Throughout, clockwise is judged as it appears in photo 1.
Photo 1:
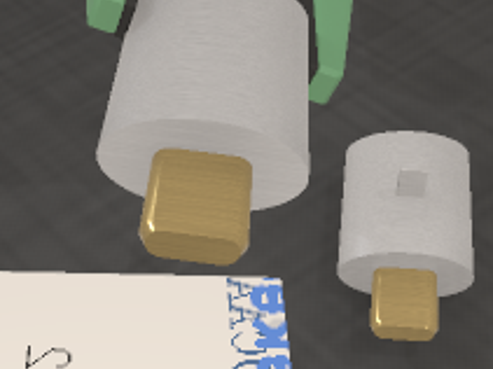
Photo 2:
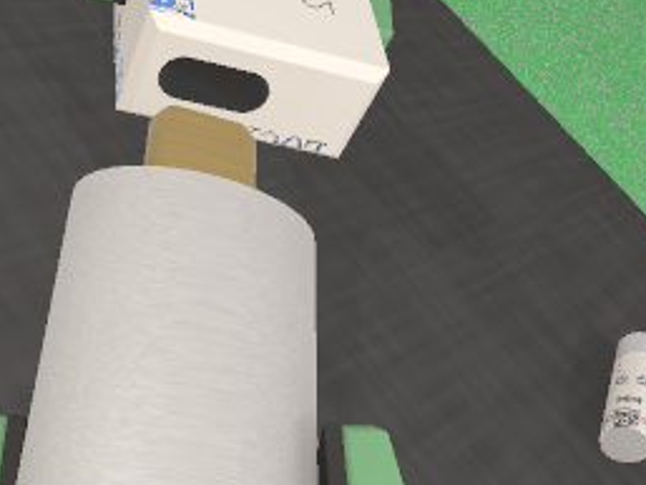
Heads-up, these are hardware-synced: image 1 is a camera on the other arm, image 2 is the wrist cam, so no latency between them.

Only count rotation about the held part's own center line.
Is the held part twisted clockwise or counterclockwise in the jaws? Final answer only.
Counterclockwise
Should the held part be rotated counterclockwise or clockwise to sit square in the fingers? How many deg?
15° clockwise
